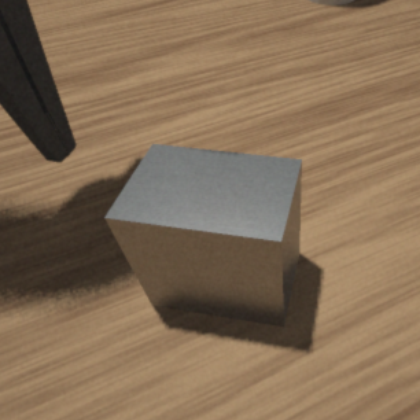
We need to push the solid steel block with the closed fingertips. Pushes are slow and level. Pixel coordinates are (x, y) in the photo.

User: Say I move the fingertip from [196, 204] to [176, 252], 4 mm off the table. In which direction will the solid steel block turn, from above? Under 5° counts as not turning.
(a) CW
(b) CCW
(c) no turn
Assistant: b
